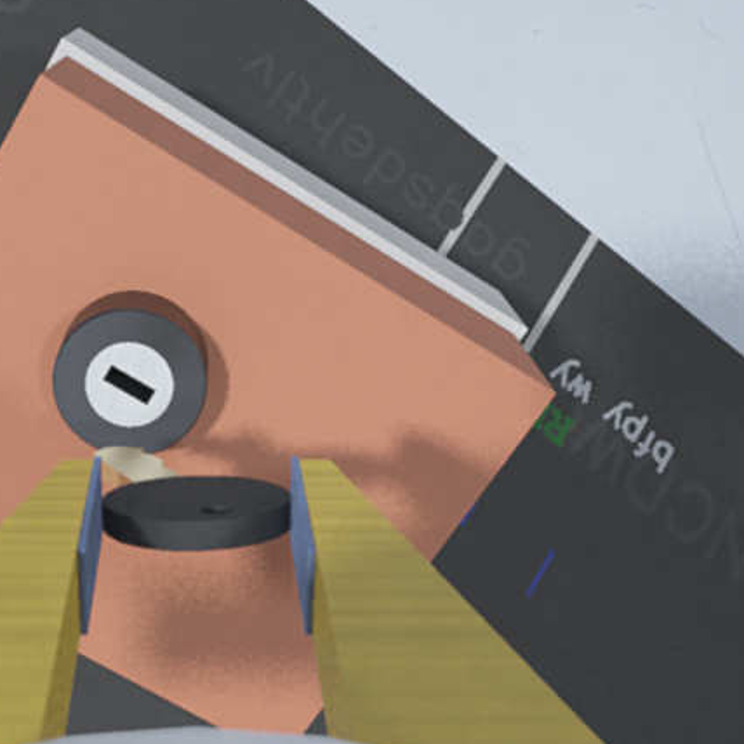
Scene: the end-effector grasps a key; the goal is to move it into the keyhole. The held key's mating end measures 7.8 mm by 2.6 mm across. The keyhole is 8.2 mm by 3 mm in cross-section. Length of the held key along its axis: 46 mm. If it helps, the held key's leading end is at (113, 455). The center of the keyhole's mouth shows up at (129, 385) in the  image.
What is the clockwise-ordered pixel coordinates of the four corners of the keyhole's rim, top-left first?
(111, 364), (156, 390), (147, 405), (102, 379)
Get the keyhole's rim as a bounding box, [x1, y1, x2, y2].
[102, 364, 156, 405]
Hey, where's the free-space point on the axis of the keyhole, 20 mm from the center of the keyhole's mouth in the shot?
(120, 426)
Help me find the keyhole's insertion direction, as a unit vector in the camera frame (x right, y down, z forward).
[0.02, -0.39, 0.92]
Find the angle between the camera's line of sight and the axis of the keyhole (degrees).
17.9°
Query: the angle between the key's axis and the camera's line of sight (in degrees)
20.3°
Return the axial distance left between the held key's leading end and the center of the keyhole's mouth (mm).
22 mm
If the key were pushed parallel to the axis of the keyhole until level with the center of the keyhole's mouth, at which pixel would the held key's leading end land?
(124, 407)
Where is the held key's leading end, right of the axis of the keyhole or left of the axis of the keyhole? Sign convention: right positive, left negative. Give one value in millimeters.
0
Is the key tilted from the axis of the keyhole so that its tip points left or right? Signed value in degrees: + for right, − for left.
-18.9
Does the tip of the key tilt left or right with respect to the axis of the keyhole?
left
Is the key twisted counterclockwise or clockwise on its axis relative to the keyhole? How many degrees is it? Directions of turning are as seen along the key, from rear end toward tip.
counterclockwise, 31.1°
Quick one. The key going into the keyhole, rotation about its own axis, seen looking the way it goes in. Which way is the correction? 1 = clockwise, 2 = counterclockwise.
1
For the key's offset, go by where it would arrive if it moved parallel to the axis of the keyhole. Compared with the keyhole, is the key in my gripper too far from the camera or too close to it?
It's too far from the camera.
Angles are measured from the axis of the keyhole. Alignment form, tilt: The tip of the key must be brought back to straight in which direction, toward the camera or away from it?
The tip must be brought back 13.4° toward the camera.
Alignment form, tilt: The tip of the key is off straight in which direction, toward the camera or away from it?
The tip is off straight by 13.4° away from the camera.
